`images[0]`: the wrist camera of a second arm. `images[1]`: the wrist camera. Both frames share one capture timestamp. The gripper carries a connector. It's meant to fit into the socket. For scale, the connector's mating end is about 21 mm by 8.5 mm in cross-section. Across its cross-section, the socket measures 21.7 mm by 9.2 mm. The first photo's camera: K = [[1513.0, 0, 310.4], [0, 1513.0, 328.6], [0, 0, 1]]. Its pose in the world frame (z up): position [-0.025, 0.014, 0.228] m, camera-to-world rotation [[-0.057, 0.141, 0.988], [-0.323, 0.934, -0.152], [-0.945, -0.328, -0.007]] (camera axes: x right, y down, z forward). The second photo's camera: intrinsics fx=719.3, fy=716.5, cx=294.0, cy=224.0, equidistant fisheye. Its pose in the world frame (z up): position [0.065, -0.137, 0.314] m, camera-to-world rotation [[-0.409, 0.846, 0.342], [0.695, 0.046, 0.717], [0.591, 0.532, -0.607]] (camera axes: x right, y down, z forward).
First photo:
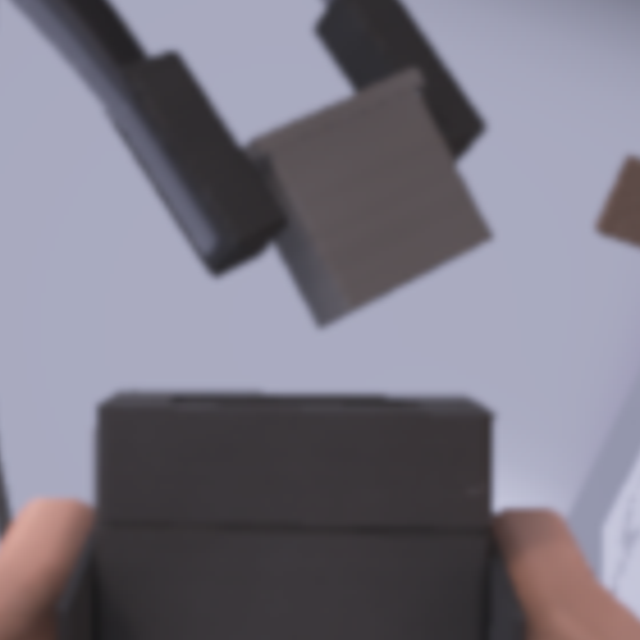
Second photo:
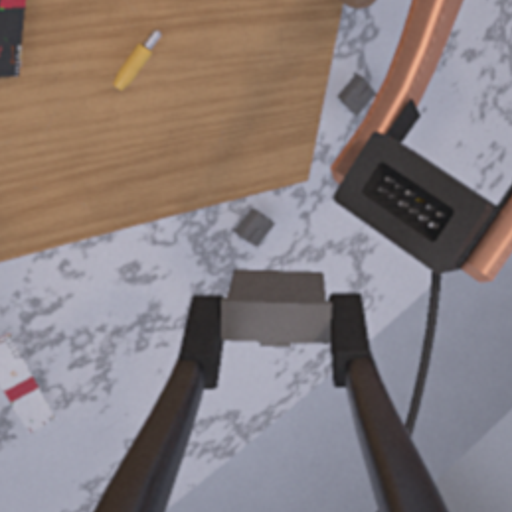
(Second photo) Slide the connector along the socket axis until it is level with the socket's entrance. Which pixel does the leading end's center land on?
(295, 284)
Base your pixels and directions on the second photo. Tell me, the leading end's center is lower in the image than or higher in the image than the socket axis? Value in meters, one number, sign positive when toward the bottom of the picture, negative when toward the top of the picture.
0.020
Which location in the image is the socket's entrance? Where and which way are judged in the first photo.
(295, 400)
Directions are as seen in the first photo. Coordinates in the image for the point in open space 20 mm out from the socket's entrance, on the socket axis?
(299, 170)
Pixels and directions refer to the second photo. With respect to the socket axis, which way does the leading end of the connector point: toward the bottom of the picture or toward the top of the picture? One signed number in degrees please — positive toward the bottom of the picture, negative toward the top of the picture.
-18
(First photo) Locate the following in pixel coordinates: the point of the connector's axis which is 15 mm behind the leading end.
(343, 161)
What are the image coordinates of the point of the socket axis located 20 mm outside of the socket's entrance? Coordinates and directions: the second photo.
(383, 196)
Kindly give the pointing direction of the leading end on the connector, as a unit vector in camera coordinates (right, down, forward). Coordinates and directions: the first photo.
[0.47, 0.88, -0.01]
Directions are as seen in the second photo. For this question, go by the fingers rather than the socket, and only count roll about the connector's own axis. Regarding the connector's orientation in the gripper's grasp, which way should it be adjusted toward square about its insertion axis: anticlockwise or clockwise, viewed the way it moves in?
Anticlockwise
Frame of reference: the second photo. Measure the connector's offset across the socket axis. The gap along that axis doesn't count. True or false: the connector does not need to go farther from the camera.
True
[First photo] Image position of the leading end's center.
(407, 284)
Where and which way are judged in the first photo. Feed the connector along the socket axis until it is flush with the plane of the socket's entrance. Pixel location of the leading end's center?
(405, 380)
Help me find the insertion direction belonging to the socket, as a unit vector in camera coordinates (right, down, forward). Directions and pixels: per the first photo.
[-0.02, 1.00, 0.03]
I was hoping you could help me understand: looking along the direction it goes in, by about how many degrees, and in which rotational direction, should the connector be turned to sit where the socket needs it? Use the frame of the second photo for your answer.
29° clockwise
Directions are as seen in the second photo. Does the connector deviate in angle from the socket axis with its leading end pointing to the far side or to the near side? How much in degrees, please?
far side, 23°
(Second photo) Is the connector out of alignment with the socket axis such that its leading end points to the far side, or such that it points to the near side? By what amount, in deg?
far side, 23°
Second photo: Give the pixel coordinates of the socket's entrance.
(407, 201)
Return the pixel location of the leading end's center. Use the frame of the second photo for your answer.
(278, 286)
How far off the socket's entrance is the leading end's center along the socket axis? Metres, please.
0.010 m
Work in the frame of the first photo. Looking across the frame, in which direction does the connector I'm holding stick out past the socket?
To the right.
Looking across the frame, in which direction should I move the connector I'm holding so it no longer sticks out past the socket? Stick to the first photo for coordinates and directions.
To the left.
